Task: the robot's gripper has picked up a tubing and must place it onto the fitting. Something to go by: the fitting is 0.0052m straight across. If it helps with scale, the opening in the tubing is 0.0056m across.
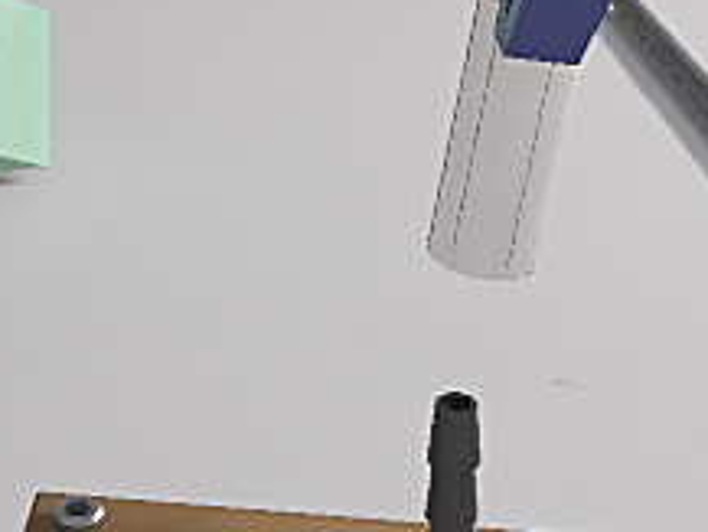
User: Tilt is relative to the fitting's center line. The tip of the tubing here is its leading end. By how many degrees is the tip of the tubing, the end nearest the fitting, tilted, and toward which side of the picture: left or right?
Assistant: 9° to the left
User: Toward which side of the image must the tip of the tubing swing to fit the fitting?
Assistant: Right
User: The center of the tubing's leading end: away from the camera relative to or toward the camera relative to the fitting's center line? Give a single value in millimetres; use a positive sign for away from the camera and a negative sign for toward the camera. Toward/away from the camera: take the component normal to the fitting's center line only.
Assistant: 10.4
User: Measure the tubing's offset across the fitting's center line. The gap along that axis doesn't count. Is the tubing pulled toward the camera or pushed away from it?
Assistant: pushed
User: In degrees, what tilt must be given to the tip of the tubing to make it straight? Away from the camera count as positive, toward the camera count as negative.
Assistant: +7°
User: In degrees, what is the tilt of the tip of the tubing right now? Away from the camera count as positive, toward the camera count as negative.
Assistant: -7°
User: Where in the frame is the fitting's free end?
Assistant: (456, 403)
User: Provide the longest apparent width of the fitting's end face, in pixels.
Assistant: 43 px
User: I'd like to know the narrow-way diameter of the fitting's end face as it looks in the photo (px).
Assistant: 24 px
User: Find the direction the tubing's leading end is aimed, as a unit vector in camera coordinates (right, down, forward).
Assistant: [-0.15, 0.91, 0.38]
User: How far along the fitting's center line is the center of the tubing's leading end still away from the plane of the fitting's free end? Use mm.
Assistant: 10.0 mm
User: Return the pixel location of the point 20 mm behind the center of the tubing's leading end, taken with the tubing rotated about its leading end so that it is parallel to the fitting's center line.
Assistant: (488, 73)
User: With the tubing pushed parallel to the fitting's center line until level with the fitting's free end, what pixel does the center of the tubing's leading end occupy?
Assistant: (475, 345)
